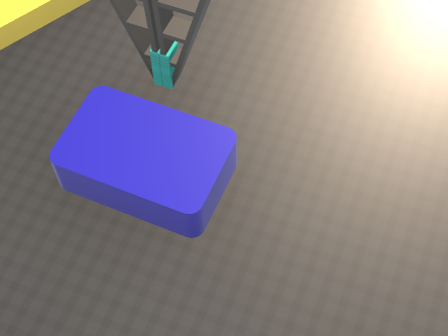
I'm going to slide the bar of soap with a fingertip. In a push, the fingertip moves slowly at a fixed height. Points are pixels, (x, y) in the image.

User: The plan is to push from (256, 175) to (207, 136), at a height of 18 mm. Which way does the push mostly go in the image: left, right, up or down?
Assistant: left

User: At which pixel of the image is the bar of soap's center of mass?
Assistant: (145, 159)

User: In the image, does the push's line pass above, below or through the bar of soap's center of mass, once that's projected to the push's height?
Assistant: Above it

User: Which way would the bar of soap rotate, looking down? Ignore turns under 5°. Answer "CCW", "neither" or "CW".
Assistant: CCW
